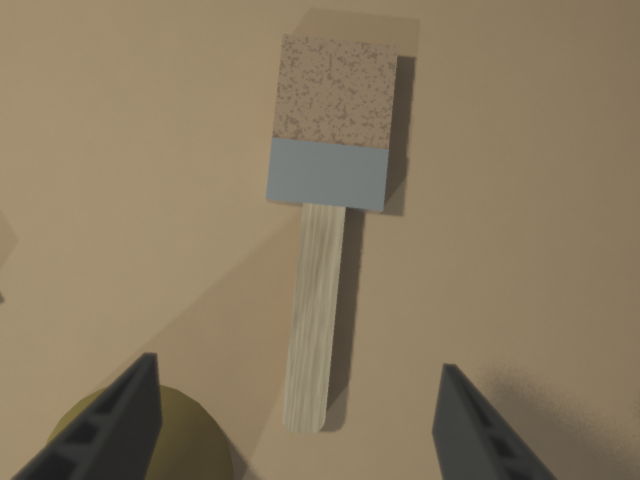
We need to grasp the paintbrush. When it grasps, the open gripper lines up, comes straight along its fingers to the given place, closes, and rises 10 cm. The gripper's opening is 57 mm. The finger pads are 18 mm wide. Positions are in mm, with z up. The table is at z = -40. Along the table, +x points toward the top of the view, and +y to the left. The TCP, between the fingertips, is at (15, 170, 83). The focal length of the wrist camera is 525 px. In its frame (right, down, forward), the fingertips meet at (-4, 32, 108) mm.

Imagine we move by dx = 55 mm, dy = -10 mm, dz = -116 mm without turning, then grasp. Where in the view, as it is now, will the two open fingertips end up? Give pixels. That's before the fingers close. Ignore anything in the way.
(259, 194) and (391, 200)

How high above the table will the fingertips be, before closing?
6 mm

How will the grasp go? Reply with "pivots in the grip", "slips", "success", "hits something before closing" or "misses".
success
